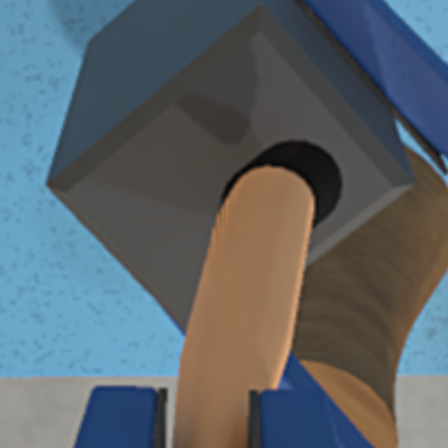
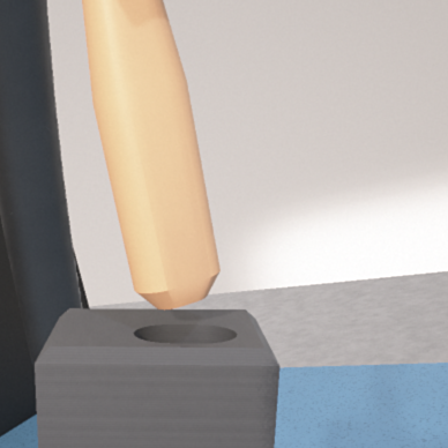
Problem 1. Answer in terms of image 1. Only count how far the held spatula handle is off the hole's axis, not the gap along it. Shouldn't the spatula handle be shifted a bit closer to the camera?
No

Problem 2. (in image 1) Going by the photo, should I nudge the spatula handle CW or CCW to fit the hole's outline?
Nudge it 22° CW.

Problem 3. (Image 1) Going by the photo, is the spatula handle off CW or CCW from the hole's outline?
It's off 22° CCW.

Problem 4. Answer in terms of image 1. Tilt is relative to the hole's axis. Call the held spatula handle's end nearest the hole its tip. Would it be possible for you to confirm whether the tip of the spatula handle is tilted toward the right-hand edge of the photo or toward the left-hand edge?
It is tilted toward the right-hand edge.

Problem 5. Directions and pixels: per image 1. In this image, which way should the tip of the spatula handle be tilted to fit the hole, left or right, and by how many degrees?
Left, 9 degrees

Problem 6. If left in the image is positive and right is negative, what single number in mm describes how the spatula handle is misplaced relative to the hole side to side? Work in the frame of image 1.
+2 mm

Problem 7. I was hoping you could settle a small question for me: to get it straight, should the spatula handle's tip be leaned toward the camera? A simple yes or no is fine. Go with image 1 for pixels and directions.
No

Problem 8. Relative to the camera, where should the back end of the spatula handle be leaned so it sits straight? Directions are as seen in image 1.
Toward the camera
